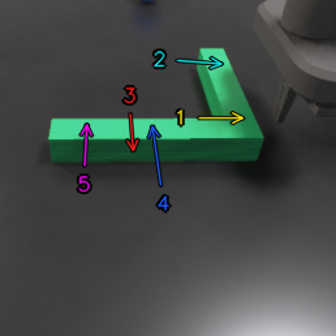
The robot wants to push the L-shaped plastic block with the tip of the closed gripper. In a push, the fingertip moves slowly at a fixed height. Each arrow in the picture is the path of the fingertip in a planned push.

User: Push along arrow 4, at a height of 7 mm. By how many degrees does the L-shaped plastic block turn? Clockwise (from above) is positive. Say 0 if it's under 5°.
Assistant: 15
